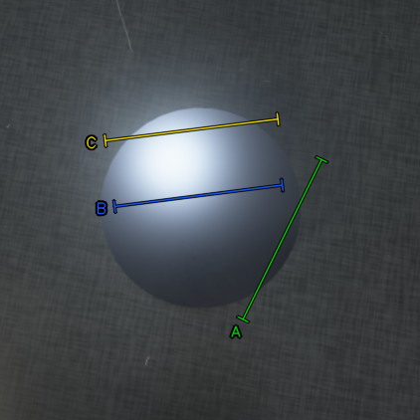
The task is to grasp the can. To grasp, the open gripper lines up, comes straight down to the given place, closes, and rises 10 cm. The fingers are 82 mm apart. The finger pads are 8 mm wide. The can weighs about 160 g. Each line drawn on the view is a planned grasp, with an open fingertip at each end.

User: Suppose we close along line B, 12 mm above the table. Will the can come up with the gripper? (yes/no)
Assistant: no
